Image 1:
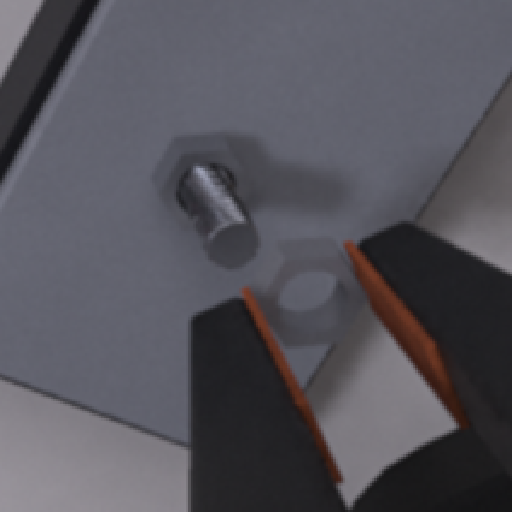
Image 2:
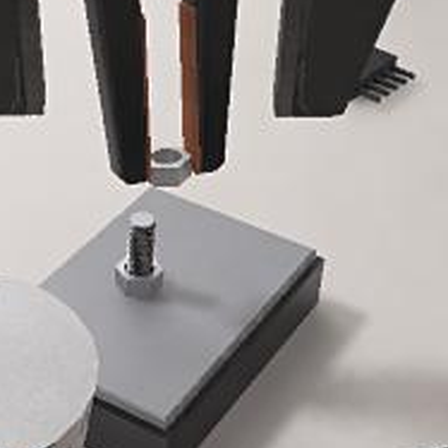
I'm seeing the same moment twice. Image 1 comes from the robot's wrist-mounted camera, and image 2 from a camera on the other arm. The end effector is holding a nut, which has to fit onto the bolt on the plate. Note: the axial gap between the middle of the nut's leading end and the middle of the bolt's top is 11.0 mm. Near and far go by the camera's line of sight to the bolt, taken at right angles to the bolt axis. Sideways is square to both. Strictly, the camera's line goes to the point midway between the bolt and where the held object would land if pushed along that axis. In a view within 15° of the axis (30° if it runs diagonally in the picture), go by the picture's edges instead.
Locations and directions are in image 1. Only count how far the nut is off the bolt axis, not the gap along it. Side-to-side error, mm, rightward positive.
4.6 mm
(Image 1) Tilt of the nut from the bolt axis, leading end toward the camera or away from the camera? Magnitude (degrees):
Away, 5 deg
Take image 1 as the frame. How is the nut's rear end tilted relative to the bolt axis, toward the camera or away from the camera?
Toward
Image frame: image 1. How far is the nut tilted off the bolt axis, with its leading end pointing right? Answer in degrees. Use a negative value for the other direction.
2
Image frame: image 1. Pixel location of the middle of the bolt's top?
(233, 245)
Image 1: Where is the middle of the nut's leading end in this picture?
(302, 280)
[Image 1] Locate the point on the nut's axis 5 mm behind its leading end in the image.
(312, 302)
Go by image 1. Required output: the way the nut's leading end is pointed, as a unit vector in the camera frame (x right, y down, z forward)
[-0.05, -0.44, 0.90]
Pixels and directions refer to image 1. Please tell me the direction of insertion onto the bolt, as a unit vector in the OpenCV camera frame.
[-0.11, -0.49, 0.87]
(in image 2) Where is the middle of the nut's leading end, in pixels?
(166, 176)
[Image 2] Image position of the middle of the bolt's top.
(142, 218)
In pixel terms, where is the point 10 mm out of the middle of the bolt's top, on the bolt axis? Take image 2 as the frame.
(144, 181)
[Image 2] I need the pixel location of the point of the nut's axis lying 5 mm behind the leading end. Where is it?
(166, 156)
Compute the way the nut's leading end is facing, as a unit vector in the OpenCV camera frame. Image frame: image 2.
[0.03, 0.87, 0.49]
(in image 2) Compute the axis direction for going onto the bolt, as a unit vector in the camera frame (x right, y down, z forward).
[-0.03, 0.84, 0.55]
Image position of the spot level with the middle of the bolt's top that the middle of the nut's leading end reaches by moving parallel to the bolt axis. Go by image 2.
(163, 217)
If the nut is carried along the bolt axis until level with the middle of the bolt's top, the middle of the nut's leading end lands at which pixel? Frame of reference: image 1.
(276, 232)
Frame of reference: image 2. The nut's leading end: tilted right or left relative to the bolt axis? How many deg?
Right, 4 deg
